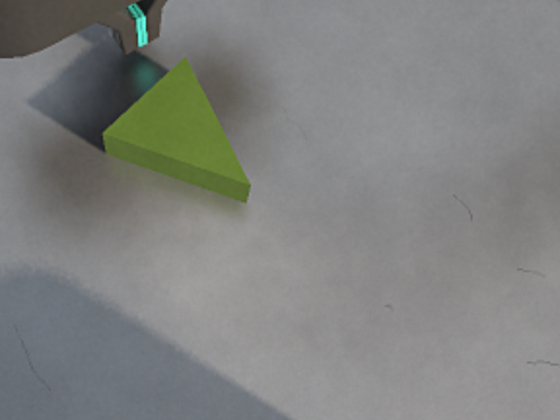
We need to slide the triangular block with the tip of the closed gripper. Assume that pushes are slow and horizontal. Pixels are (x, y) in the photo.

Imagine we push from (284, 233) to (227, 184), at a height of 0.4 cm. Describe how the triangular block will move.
It slides along with almost no turn.
